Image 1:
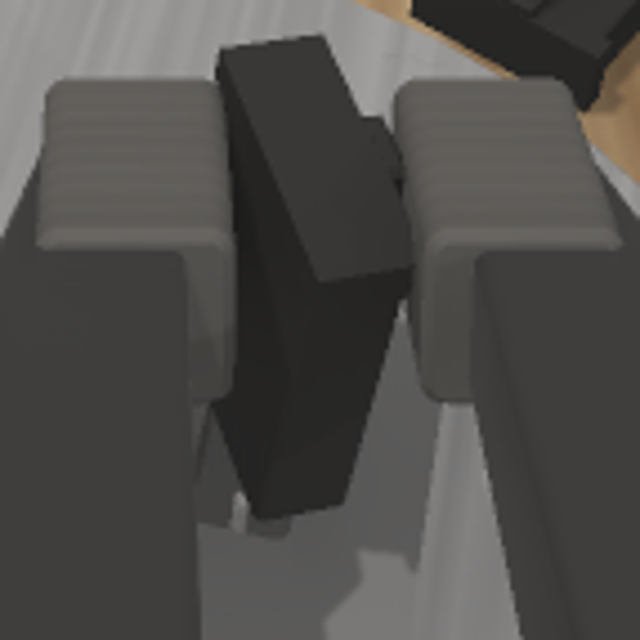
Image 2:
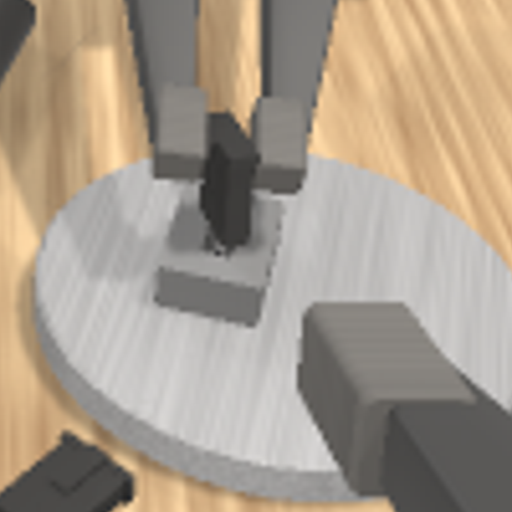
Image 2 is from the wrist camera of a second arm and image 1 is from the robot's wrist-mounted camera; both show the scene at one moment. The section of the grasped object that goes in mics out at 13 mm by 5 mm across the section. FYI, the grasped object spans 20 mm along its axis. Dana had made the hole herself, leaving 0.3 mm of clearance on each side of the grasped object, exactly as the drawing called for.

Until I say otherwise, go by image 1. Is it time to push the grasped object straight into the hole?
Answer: No. Tilt the grasped object's top 3° left, pivoting on its leading end. Twist it 29° clockwise, as seen from its top. Then slide it straight in.
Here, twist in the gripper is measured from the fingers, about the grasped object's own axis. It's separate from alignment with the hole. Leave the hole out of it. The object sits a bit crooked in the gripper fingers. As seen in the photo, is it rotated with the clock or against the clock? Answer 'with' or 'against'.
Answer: against
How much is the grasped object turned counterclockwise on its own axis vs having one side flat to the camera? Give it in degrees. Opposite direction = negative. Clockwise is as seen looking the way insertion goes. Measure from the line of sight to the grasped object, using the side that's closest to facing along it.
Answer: 30
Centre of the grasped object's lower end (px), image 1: (259, 410)
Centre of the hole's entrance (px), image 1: (257, 422)
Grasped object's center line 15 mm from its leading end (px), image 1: (304, 223)
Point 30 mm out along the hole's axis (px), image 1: (320, 12)
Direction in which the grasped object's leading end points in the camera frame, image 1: [-0.11, 0.78, 0.61]
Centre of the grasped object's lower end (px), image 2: (223, 226)
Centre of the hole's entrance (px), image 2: (222, 232)
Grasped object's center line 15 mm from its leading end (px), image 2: (228, 158)
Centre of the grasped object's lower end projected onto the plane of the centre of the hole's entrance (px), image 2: (223, 232)
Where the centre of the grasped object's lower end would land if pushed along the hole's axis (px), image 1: (256, 425)
